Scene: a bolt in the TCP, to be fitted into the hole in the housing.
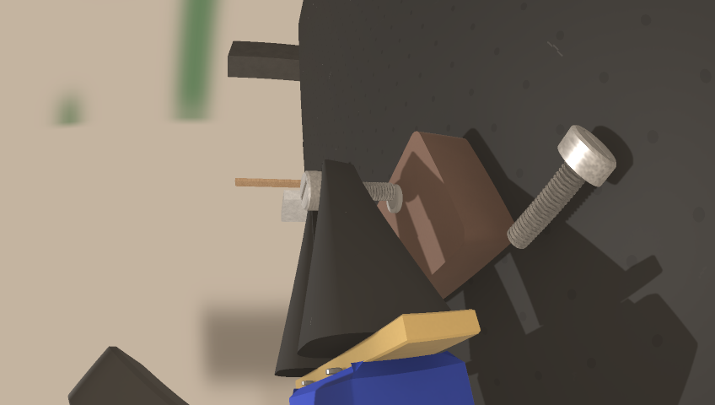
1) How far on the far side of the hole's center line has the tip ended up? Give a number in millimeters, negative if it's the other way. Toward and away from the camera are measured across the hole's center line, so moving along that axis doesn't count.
0.7
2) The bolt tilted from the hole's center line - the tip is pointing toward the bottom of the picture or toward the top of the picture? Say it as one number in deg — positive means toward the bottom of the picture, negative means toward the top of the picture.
-0.9
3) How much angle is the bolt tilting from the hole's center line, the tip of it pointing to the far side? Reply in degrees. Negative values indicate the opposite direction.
4.9
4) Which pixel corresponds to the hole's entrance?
(392, 198)
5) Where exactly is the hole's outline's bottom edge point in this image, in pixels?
(391, 209)
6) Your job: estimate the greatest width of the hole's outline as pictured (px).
21 px
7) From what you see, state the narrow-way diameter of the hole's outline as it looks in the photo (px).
9 px
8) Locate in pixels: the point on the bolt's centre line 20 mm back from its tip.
(356, 191)
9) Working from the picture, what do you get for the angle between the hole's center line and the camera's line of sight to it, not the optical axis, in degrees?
64.9°
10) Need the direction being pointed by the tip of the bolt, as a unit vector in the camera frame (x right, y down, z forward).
[0.92, 0.00, 0.38]
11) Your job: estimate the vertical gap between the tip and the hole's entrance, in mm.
0.5 mm
